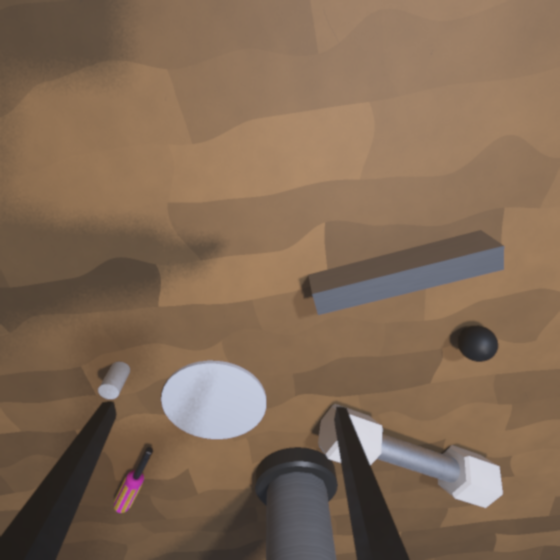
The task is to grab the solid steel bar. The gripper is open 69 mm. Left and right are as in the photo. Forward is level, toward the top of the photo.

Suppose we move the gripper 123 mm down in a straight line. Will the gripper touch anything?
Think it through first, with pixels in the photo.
Path of the gripper's tip: (226, 410) to (248, 252)
Height above the table: 178 mm to 55 mm
Nothing is in the way.
Answer: No.
